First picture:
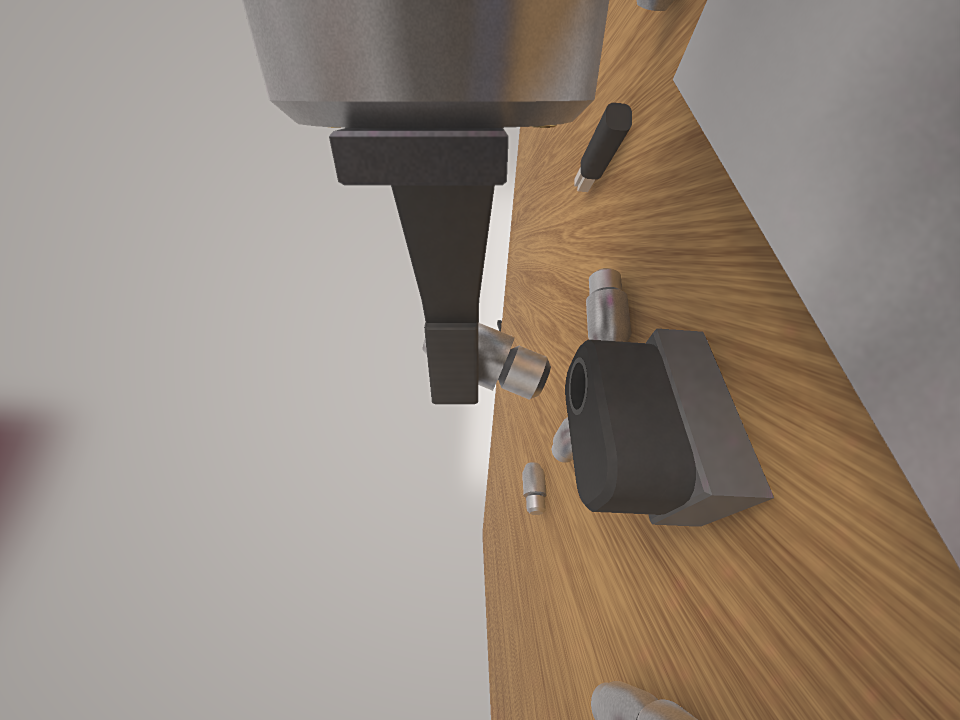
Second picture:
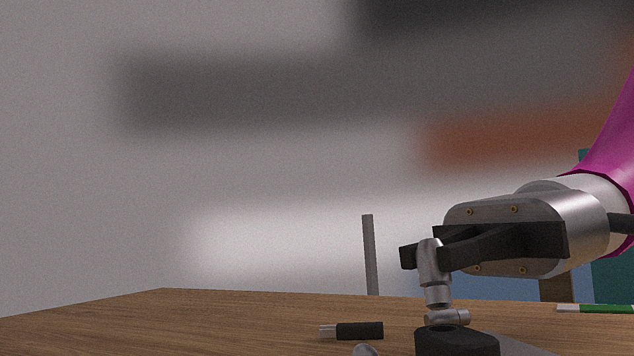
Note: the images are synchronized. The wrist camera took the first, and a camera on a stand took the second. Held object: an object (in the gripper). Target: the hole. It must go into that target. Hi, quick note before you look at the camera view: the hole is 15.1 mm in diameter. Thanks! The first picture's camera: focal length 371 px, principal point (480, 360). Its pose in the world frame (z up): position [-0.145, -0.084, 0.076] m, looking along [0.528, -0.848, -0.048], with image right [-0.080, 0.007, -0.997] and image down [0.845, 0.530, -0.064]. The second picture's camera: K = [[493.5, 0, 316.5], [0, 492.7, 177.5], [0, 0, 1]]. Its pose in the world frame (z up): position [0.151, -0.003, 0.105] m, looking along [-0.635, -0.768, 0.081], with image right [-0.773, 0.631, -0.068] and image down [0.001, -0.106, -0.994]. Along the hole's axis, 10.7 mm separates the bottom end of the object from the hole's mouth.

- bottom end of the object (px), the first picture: (544, 380)
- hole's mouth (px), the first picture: (577, 386)
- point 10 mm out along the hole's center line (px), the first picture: (546, 384)
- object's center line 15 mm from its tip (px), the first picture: (501, 363)
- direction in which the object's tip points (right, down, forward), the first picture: [0.92, 0.38, -0.05]
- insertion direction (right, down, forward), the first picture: [1.00, 0.06, 0.05]
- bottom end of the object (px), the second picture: (439, 308)
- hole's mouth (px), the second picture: (442, 328)
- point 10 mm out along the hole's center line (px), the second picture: (441, 310)
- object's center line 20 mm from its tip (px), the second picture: (434, 273)
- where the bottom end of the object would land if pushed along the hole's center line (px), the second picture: (441, 328)
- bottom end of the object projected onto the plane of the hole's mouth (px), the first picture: (577, 382)
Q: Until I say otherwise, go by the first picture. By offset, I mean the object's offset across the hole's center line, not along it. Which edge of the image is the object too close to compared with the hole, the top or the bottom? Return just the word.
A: top
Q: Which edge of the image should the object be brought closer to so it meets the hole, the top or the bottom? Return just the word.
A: bottom
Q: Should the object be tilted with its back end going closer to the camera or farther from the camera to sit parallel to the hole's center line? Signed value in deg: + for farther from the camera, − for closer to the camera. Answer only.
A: -5
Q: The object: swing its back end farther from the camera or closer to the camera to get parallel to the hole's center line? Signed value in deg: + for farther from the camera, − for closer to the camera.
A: -5
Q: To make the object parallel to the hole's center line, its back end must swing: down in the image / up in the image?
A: down
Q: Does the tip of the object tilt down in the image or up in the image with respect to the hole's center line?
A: down
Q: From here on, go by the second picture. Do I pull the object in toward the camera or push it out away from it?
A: Pull it in toward the camera, 1 mm.
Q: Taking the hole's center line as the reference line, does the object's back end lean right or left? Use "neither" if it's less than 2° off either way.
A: left
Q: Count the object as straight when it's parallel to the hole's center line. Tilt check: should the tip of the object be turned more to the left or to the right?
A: left
